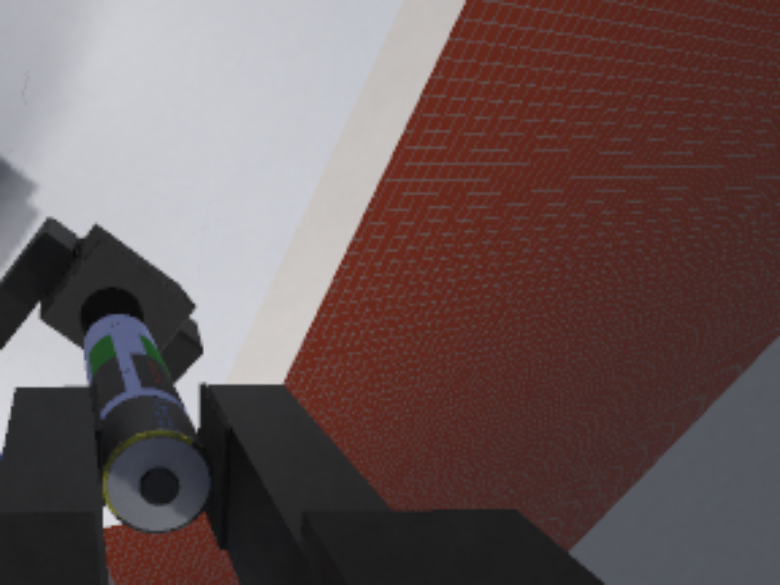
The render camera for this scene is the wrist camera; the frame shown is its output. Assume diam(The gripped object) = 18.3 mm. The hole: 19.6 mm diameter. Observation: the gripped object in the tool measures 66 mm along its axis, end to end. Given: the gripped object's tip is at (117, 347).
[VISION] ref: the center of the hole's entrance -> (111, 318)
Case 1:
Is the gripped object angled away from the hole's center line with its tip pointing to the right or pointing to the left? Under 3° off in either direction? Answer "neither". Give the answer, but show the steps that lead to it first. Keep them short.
Tip at (117, 347)
50 mm back along its center line: (145, 439)
If it were straight, that would be at (142, 439)
The difference has a component of 2.8 px to the right
At about 5.44 px/mm, that's 2.8 / 5.44 = 0.5 mm
Its tail end leans asin(0.5 / 50) = 1° that way, so its tip points to the left
=> neither
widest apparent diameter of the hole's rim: 64 px
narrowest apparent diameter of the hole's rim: 61 px
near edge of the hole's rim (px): (103, 288)
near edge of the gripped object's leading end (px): (109, 315)
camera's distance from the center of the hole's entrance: 19.0 cm
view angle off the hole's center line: 18°
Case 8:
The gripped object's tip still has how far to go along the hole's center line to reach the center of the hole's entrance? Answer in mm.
Unclear at this size: about 13 to 33 mm. A closer look would help.
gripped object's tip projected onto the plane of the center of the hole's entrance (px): (110, 318)
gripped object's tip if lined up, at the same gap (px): (119, 346)
